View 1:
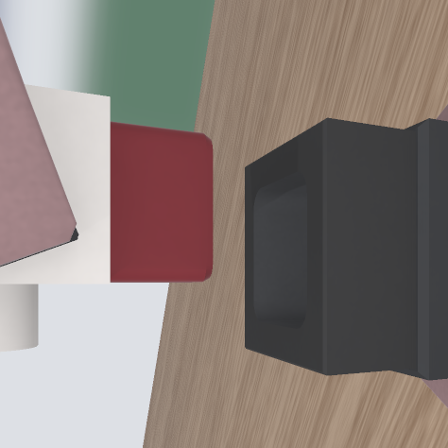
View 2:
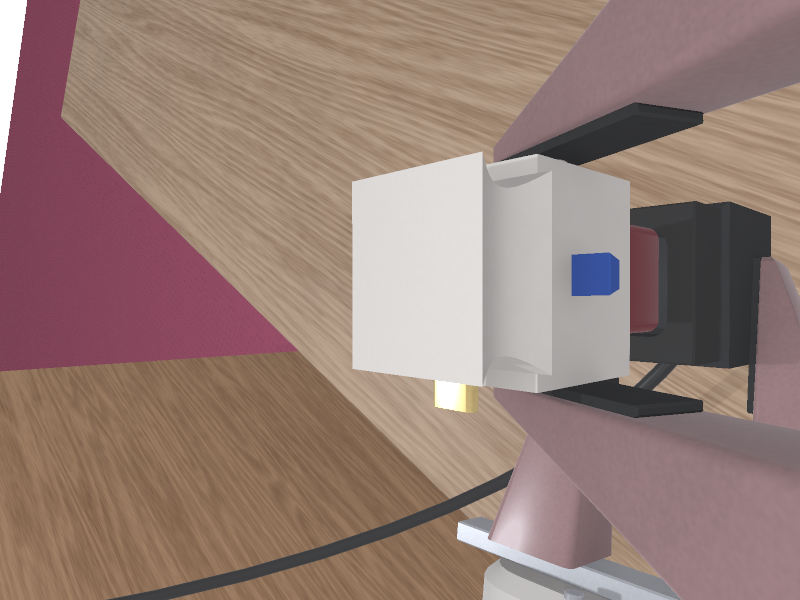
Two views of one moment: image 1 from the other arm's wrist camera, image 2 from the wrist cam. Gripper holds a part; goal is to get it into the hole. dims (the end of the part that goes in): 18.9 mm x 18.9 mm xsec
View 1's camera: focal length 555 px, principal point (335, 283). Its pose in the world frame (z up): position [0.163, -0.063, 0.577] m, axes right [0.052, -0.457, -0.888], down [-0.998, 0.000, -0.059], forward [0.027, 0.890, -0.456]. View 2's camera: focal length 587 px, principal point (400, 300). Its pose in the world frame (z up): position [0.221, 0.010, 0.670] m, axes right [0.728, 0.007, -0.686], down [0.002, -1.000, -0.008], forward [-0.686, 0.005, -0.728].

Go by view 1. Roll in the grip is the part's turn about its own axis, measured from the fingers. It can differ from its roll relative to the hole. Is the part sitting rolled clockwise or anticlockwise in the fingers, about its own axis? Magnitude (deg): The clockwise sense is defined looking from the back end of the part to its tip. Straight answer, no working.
0°
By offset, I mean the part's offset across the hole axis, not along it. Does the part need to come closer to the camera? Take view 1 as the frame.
Yes.
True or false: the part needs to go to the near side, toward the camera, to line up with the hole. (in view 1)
True
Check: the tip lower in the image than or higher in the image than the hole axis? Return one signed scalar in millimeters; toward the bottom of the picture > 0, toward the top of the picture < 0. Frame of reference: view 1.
-5.0
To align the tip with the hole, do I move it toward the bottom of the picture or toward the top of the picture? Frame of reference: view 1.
down
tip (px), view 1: (195, 214)
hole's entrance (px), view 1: (277, 252)
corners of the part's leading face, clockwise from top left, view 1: (181, 162), (213, 134), (213, 278), (181, 279)
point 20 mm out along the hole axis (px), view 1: (135, 249)
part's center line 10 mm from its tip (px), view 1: (119, 210)
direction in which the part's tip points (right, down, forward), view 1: [0.89, 0.00, 0.47]
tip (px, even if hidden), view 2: (611, 281)
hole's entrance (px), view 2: (615, 284)
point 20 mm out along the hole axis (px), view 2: (565, 282)
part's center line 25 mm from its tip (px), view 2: (537, 277)
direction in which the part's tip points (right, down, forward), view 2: [0.73, 0.00, 0.69]
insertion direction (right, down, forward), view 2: [0.73, 0.01, 0.69]
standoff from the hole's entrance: 12.0 mm
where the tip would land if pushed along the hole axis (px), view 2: (639, 282)
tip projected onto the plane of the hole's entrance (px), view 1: (276, 219)
